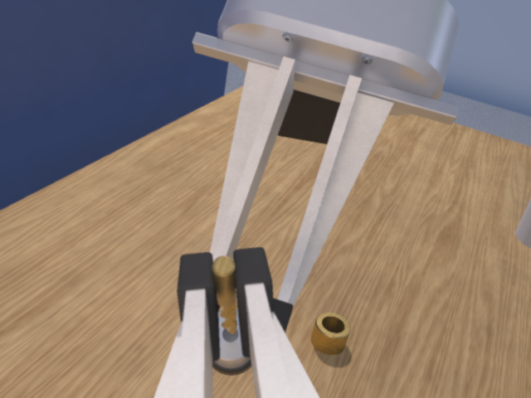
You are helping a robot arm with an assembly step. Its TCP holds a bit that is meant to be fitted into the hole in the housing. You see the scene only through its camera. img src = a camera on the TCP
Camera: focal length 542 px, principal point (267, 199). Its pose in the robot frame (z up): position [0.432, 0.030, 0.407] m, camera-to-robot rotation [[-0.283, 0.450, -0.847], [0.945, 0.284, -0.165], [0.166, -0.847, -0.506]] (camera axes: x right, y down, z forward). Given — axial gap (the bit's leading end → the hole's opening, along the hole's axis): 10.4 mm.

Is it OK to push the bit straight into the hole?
Yes. It's lined up and straight, so guide it straight in.

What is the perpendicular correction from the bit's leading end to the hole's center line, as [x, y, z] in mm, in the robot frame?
[-0.1, 0.0, 0.0]

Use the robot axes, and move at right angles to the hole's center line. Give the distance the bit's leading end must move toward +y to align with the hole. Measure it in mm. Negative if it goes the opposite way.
0.0

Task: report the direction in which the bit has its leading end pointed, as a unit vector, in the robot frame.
[-0.54, -0.06, -0.84]

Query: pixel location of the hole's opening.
(230, 334)

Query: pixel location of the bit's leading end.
(229, 327)

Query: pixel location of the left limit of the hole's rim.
(222, 333)

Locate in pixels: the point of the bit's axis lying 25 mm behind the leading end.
(227, 307)

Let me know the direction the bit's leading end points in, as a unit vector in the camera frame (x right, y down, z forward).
[-0.04, 0.45, 0.89]

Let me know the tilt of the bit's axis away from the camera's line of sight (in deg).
13

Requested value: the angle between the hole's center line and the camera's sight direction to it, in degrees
13

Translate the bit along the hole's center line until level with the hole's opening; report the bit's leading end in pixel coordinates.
(230, 334)
